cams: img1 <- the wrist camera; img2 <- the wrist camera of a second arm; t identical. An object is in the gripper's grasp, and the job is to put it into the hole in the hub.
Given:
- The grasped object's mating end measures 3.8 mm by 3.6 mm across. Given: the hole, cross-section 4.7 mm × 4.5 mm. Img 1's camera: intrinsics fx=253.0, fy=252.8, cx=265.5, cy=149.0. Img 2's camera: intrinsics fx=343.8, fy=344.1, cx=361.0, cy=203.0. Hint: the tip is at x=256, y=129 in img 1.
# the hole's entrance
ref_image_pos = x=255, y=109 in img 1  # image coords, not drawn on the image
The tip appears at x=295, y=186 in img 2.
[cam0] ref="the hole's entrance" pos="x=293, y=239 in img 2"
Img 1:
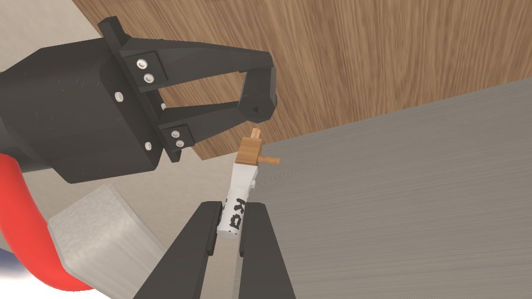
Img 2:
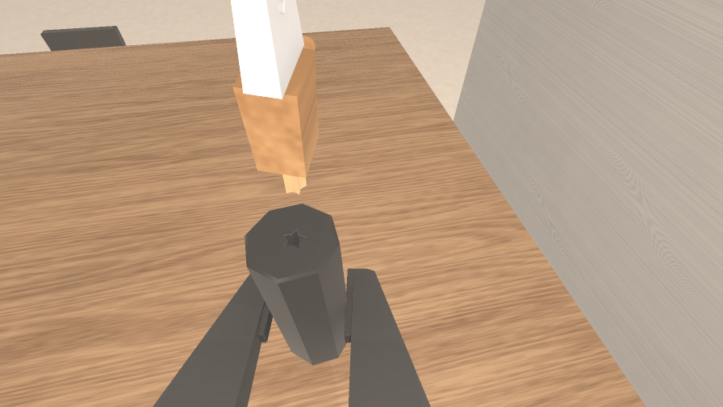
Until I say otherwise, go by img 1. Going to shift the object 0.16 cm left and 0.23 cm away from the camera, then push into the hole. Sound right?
Not yet. That move goes the wrong way. Tilt the object's rear end 7 degrees right and 7 degrees towards the camera, pivoting on its tip. Shift the object 0.16 cm left and 0.23 cm towards the camera. Then guide it straight in.

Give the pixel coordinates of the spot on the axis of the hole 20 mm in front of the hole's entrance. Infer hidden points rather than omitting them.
x=253, y=132

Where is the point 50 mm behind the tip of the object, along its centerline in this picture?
x=230, y=222

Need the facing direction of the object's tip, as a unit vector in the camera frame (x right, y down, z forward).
[0.17, -0.73, 0.66]

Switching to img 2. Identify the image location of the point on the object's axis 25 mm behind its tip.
x=274, y=60

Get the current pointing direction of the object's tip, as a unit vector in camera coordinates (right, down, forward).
[-0.07, 0.55, 0.84]

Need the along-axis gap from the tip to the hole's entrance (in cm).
1.44 cm

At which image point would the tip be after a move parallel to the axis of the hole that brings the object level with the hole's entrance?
x=307, y=235

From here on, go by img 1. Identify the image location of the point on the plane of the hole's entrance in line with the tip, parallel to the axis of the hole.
x=258, y=113
